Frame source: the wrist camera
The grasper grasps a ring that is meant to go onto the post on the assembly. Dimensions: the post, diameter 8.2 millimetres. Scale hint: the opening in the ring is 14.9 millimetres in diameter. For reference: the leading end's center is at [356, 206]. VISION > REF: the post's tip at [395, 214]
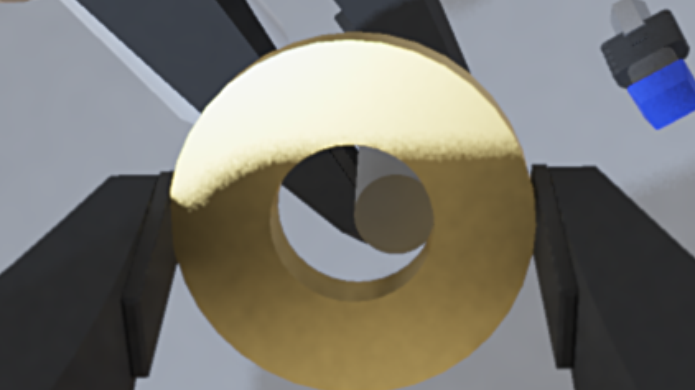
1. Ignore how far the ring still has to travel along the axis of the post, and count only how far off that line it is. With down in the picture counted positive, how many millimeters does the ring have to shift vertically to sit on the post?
1.9 mm
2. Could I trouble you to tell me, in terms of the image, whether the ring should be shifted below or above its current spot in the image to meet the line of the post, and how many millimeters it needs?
Below, 1.9 mm
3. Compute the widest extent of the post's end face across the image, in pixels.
83 px
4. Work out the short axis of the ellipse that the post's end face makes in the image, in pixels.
80 px
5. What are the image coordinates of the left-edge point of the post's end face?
[354, 215]
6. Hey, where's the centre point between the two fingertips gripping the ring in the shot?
[355, 201]
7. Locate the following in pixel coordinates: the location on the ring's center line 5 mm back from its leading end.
[353, 220]
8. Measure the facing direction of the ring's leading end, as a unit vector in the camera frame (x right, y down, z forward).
[0.04, -0.29, 0.96]
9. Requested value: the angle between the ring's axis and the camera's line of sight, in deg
16 degrees
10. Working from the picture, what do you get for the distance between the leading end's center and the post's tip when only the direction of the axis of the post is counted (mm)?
3.9 mm
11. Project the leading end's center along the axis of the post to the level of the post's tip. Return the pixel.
[357, 196]
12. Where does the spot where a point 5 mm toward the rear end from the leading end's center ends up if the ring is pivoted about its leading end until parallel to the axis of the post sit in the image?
[355, 220]
